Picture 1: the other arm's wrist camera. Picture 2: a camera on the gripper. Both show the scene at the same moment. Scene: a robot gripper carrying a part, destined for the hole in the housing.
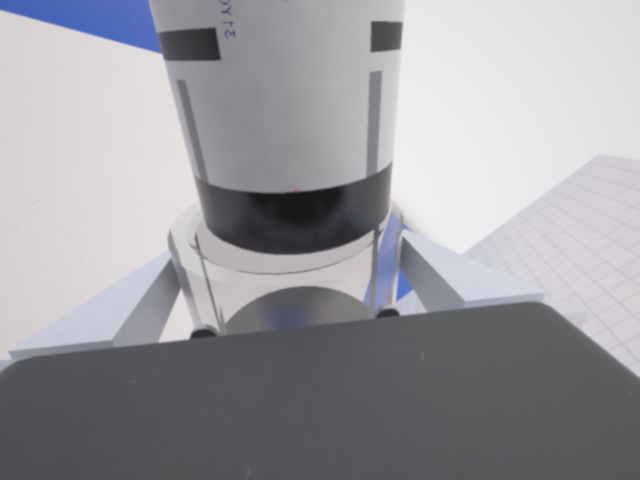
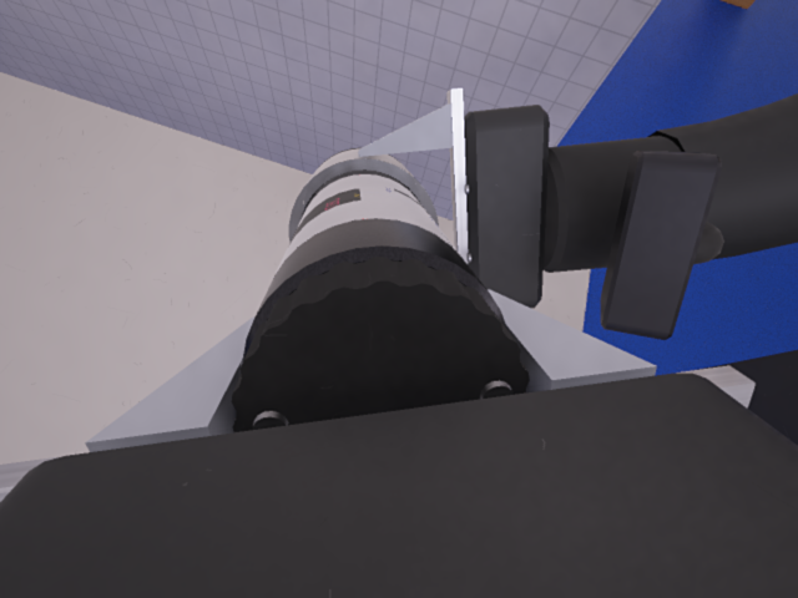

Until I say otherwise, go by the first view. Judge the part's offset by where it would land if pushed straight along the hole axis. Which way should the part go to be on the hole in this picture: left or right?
left
